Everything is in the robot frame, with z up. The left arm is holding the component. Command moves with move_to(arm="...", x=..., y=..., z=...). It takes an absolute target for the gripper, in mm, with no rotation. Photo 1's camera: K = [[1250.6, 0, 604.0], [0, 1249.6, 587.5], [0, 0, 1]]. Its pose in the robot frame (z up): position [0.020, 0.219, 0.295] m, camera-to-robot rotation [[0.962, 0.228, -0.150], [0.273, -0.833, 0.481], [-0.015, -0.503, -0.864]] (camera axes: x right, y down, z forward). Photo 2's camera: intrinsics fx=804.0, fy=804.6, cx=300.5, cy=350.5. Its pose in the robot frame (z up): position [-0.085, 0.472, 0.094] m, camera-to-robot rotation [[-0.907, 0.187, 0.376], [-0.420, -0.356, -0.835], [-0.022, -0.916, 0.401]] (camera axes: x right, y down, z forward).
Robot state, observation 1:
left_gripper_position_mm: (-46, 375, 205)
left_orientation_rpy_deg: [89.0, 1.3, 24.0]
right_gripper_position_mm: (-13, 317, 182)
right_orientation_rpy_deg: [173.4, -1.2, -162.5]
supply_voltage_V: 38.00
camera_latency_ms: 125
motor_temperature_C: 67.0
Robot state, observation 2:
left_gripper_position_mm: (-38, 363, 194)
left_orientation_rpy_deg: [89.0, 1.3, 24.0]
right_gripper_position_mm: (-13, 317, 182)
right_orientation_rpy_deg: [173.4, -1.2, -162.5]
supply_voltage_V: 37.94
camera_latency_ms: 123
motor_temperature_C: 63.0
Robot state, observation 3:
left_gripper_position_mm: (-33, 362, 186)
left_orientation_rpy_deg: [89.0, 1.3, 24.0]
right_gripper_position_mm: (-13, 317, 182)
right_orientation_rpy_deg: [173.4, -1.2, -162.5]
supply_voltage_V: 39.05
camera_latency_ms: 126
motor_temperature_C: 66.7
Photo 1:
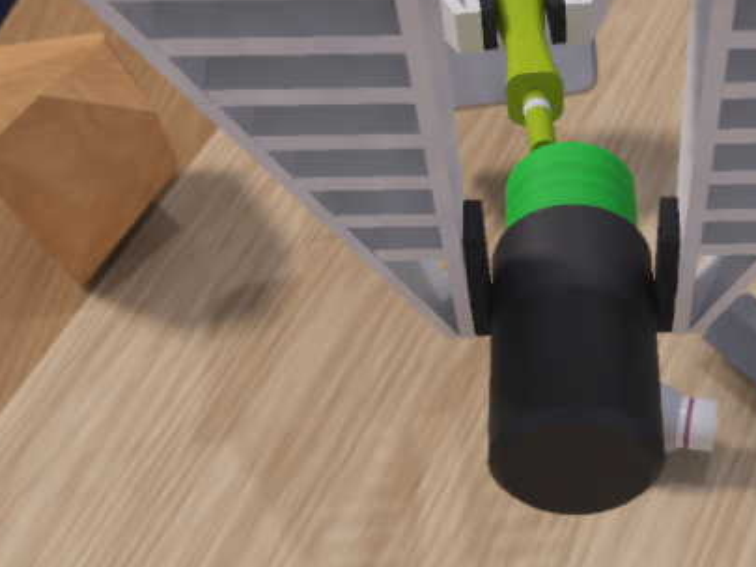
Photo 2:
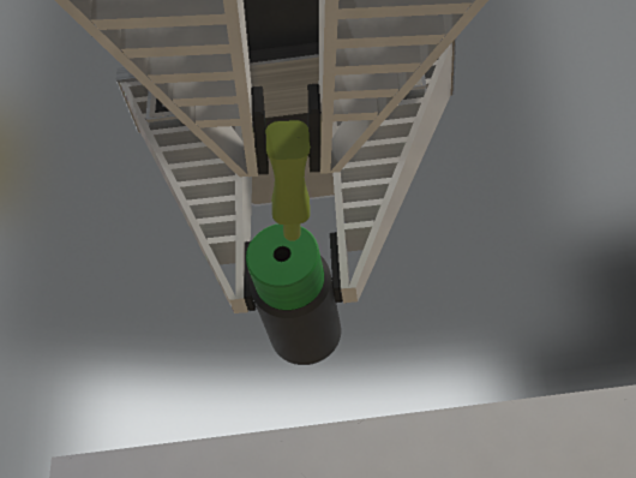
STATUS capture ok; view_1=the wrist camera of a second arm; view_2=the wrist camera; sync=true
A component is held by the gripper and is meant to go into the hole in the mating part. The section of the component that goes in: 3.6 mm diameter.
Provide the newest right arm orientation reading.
[173.4, -1.2, -162.5]
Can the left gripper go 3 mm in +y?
move_to(arm="left", x=-33, y=365, z=186)
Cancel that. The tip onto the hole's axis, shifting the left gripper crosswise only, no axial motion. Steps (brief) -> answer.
Now at (-33, 362, 186)
Move by (3, 1, 0)
x: -33 + 3 = -30
y: 362 + 1 = 363
z: 186 + 0 = 186
Final answer: move_to(arm="left", x=-30, y=363, z=186)
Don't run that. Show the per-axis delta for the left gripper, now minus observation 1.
(13, -13, -19)
